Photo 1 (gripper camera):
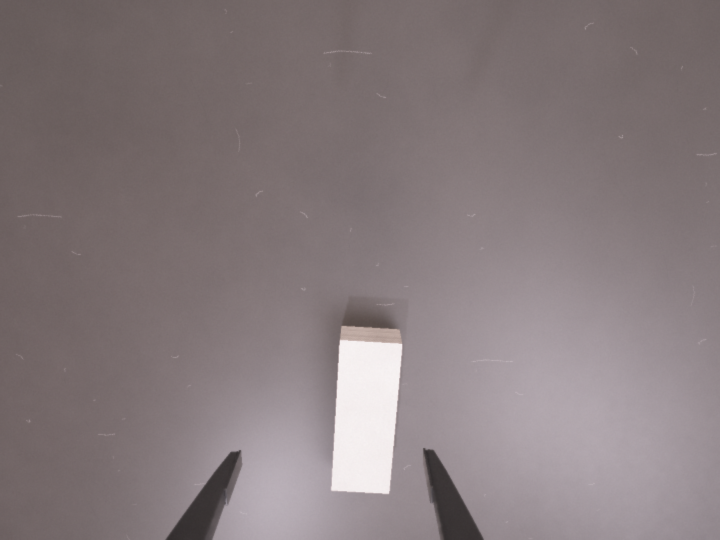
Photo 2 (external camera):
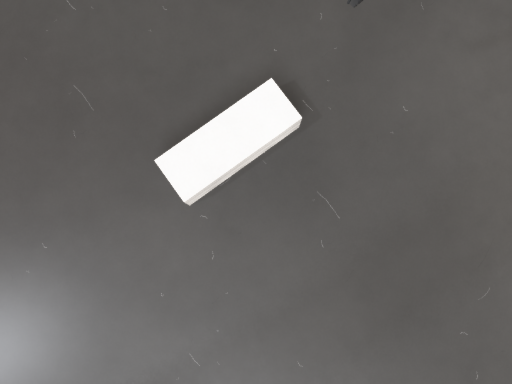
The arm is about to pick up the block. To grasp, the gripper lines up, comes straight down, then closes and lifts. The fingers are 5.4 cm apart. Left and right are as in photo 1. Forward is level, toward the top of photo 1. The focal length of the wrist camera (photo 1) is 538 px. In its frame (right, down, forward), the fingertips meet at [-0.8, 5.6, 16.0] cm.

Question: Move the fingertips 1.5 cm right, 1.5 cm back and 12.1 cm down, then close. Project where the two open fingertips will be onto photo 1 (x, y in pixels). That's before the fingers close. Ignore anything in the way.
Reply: [321, 346] and [425, 344]

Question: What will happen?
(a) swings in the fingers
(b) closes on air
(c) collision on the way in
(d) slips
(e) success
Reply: e
